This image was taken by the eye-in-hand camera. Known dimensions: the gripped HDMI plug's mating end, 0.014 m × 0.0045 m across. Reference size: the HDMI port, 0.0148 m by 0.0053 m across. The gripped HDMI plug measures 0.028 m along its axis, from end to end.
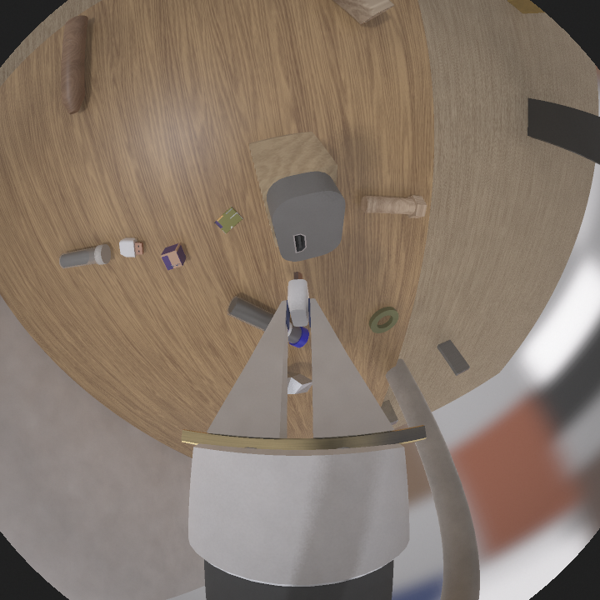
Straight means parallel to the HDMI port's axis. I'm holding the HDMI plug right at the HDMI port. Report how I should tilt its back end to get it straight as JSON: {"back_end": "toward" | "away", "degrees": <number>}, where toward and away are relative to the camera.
{"back_end": "away", "degrees": 17}
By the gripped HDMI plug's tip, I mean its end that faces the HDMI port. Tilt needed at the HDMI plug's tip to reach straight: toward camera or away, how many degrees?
Toward, 17°
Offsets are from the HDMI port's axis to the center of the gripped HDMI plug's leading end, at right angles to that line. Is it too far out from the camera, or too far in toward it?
Too far out from the camera, 19.3 mm.
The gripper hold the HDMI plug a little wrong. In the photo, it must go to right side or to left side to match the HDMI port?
Right side
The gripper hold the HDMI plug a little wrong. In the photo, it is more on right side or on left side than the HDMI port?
Left side
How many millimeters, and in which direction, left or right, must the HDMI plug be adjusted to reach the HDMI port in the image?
7.1 mm, right
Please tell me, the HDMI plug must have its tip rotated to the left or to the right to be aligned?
To the left.
